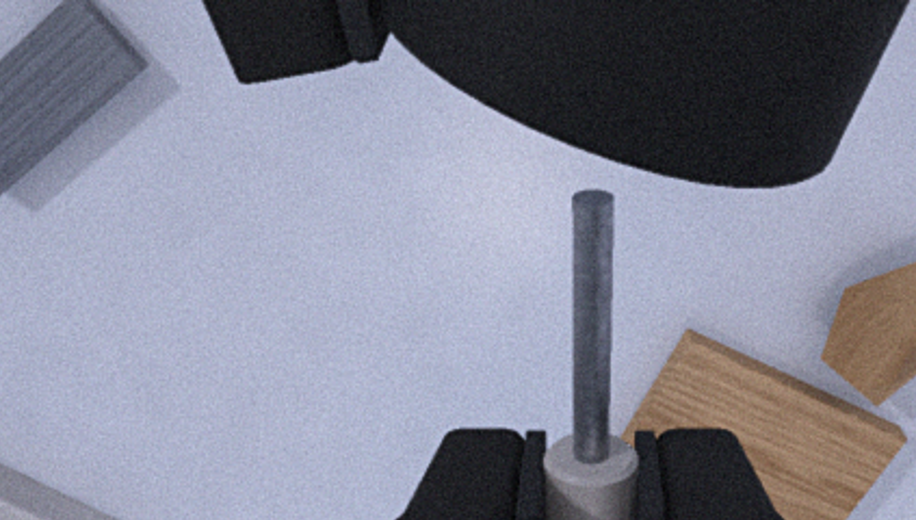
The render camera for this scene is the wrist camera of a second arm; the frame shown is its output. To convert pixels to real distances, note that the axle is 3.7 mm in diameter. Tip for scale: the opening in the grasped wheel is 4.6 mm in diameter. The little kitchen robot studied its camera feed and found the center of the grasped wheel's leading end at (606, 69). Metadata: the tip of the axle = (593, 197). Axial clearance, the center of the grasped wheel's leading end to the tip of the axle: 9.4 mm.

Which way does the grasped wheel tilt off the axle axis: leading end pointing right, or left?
left
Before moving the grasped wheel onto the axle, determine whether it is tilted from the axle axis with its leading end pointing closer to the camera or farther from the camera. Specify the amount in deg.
farther, 2°
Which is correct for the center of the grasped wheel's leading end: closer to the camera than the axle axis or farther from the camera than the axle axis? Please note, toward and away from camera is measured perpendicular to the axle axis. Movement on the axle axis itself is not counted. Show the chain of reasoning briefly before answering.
Leading end at (606, 69), axle at (593, 197)
Gap along the axis ≈ 9.4 mm
Pushed straight on, it lands at (605, 178)
Its miss has a component of 19.2 px farther from the camera
Scale that way ≈ 4.23 px/mm
Offset = 19.2 / 4.23 = 4.5 mm
Answer: farther
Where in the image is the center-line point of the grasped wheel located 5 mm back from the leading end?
(627, 10)
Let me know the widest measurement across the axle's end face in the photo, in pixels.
42 px
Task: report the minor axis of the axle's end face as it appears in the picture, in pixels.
16 px
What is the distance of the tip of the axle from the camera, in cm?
10.1 cm
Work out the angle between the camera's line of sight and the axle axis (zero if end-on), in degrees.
68°
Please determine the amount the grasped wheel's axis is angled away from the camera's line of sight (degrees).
74°
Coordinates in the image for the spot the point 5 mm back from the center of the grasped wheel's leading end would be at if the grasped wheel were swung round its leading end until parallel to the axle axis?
(607, 6)
